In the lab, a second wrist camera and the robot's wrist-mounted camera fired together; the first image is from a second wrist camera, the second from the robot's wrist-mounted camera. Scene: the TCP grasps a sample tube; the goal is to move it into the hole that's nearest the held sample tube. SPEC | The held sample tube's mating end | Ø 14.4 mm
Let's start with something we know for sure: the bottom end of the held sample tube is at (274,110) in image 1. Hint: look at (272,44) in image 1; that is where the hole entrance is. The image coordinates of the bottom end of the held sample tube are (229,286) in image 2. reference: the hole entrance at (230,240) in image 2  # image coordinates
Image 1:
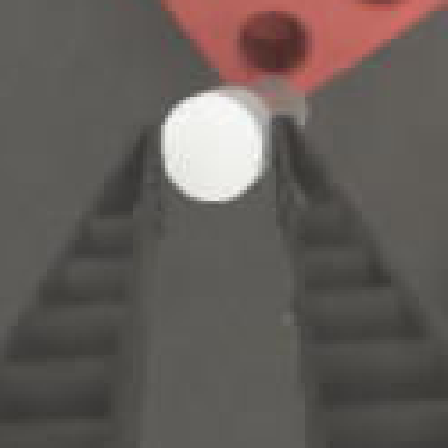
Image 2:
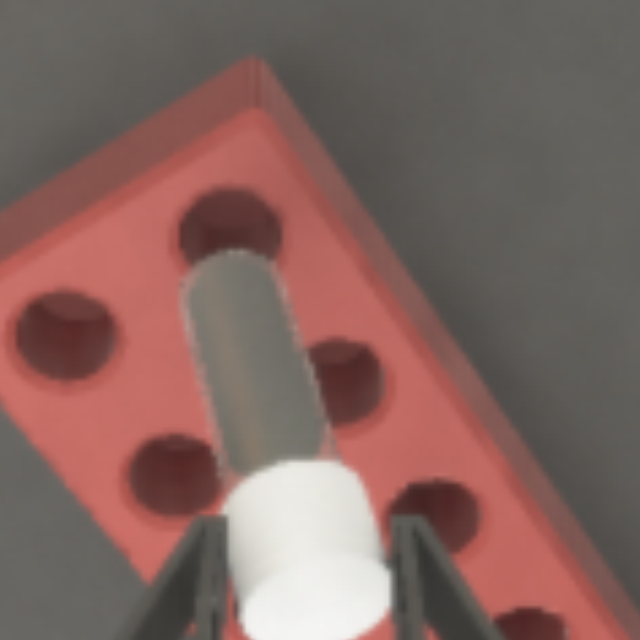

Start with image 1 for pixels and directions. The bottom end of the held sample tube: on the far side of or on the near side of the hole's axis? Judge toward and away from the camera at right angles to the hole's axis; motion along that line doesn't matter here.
far side

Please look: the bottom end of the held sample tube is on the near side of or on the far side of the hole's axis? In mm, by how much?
5 mm to the far side

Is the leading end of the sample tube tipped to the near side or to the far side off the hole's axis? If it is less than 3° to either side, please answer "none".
far side

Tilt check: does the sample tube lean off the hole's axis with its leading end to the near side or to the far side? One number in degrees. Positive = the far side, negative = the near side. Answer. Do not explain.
18
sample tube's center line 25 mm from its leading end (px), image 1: (247,125)
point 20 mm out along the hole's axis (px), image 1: (273,77)
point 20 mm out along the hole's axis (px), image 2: (229,297)
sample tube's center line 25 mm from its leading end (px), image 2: (268,422)
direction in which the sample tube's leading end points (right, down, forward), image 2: [-0.23, -0.62, 0.75]
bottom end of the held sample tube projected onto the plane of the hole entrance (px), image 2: (229,212)
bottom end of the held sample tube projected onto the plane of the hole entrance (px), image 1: (273,63)
